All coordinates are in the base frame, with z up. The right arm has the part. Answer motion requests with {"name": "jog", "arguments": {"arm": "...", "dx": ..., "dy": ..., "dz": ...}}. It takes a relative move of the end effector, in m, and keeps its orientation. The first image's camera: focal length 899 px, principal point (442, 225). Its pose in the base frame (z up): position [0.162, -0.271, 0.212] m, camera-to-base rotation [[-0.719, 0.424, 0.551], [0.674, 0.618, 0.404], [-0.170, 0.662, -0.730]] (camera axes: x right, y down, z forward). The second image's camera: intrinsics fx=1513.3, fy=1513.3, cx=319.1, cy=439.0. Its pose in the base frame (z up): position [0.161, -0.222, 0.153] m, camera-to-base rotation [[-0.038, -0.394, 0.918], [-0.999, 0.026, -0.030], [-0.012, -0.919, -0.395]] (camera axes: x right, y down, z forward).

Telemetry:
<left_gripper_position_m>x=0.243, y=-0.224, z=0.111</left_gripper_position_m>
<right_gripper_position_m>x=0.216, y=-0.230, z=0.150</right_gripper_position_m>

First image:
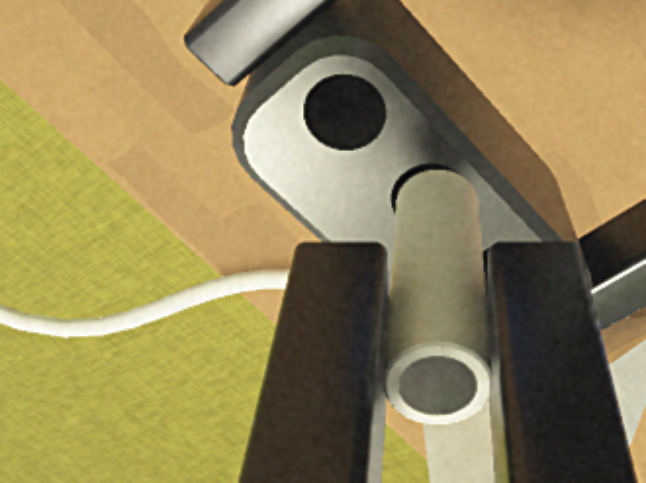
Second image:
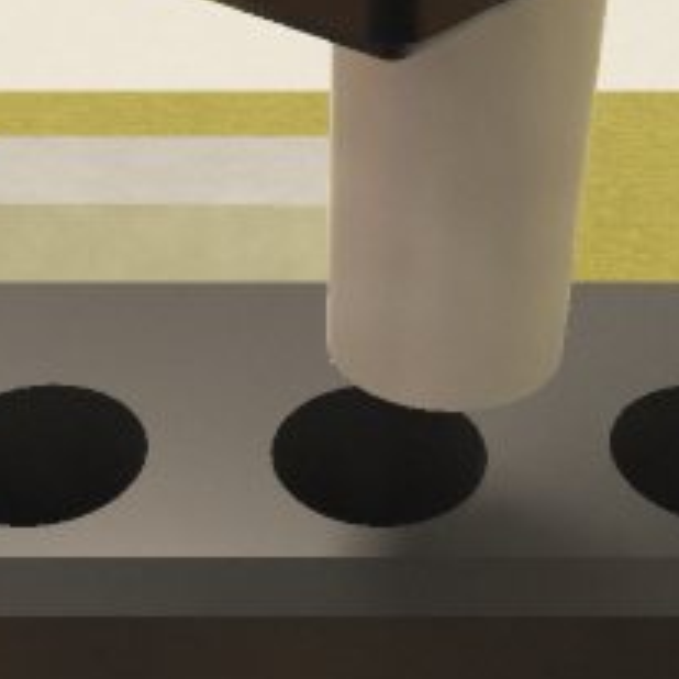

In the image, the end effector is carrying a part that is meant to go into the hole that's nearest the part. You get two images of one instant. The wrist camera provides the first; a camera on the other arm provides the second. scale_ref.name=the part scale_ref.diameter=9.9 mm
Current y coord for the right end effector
-0.230

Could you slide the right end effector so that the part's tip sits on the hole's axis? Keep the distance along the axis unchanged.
{"name": "jog", "arguments": {"arm": "right", "dx": 0.003, "dy": 0.002, "dz": 0.001}}
